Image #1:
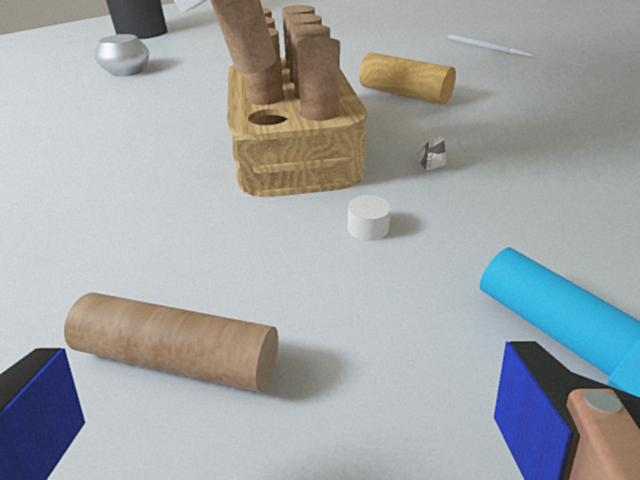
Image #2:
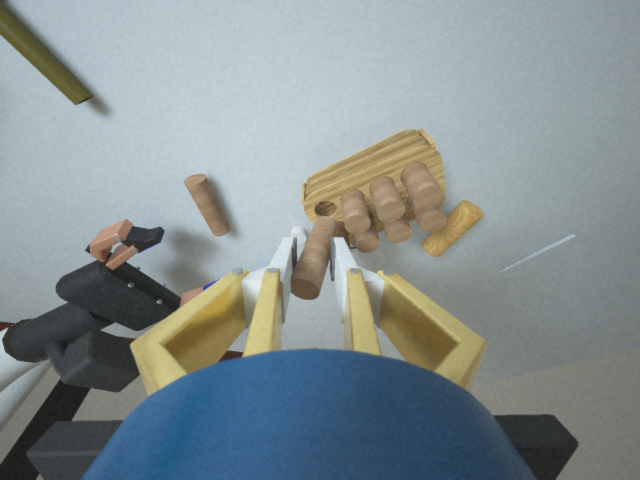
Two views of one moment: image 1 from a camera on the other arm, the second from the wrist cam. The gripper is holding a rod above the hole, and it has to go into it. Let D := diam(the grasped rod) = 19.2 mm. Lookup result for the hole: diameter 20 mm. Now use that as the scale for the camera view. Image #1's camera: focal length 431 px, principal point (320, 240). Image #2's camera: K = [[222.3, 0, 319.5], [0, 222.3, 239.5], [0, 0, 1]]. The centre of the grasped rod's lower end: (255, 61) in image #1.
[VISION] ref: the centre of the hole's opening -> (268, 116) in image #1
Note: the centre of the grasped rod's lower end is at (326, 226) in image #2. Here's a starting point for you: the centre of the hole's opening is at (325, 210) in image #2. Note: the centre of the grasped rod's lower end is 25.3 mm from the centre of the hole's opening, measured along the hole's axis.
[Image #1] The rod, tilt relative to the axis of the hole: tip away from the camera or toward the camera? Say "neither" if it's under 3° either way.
away
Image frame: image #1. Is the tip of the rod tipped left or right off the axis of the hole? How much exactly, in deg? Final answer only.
right, 11.2°
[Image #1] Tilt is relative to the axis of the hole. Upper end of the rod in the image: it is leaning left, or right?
left
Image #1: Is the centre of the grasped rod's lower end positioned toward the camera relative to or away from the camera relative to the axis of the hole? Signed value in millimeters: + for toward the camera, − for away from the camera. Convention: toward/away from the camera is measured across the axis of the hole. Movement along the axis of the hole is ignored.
-1.5
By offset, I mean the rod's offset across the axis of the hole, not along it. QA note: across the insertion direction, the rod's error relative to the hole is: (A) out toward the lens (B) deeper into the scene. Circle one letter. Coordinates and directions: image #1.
B
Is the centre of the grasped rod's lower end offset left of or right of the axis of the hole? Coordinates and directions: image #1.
left
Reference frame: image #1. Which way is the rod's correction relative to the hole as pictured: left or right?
Right
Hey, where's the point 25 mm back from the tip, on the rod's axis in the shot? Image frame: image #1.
(236, 4)
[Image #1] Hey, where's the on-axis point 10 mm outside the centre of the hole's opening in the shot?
(266, 96)
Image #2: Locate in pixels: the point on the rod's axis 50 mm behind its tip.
(309, 273)
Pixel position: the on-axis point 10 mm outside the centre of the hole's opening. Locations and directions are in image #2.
(326, 217)
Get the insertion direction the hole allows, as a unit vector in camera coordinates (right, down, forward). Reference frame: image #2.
[-0.01, -0.71, 0.70]
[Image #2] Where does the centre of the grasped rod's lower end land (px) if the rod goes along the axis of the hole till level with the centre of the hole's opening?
(325, 206)
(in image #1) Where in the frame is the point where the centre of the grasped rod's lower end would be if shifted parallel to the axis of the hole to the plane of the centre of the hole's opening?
(261, 116)
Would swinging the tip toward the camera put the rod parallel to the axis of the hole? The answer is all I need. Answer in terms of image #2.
yes
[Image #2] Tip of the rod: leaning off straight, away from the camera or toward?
Away
